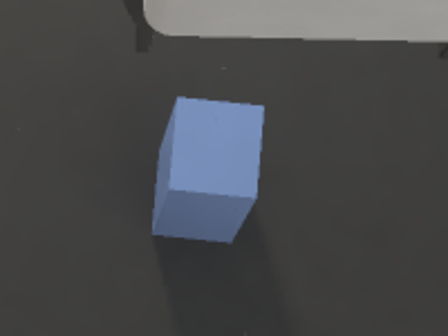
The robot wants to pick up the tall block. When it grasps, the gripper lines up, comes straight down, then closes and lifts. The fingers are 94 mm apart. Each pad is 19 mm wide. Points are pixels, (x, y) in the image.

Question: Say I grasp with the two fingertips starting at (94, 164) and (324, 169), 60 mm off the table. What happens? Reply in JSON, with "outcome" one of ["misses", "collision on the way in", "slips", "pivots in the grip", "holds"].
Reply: {"outcome": "holds"}
